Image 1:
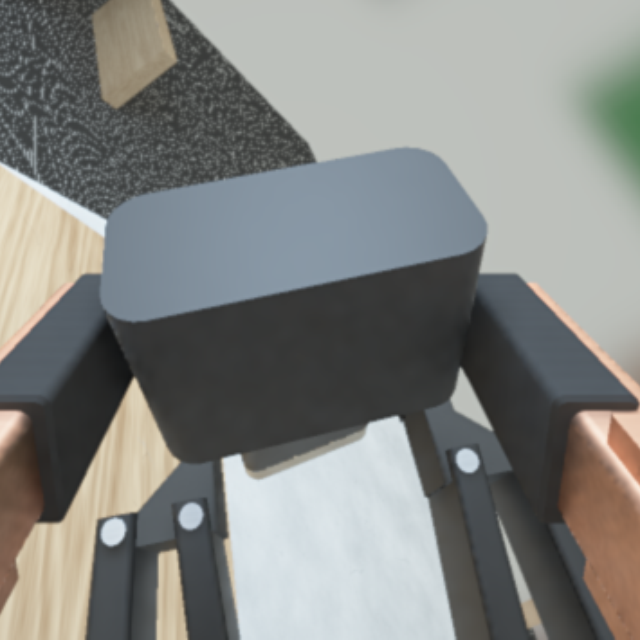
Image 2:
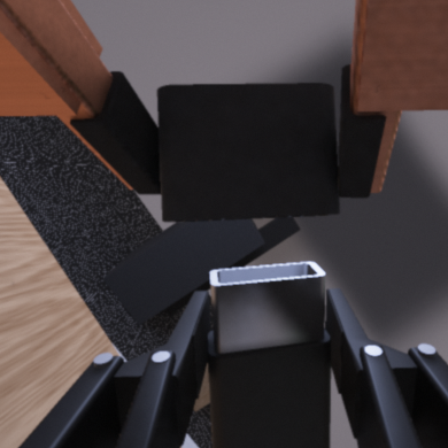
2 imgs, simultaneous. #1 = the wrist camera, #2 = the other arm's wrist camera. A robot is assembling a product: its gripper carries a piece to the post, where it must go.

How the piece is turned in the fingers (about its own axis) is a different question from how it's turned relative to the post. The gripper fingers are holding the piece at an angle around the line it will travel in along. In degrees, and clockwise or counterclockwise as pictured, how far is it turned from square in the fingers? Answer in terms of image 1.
12 degrees, counterclockwise

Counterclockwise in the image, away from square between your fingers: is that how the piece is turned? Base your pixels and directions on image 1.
Yes

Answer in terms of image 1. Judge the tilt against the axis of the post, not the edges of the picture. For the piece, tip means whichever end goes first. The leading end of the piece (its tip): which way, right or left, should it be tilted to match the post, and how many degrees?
Left, 3°

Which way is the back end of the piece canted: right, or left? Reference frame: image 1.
It's canted left.

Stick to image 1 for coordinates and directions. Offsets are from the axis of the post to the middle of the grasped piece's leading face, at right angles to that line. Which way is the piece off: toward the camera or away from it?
Toward the camera, 26.5 mm.

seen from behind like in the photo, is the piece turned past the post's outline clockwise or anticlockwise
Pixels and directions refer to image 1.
clockwise

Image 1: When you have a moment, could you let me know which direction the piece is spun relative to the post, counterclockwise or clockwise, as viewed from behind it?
Clockwise

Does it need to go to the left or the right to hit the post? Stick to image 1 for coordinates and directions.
left

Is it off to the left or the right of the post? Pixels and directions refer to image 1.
right

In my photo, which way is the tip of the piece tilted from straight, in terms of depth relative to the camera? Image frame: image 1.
Toward the camera

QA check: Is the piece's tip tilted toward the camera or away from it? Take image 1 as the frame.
The tip is tilted 11° toward the camera.
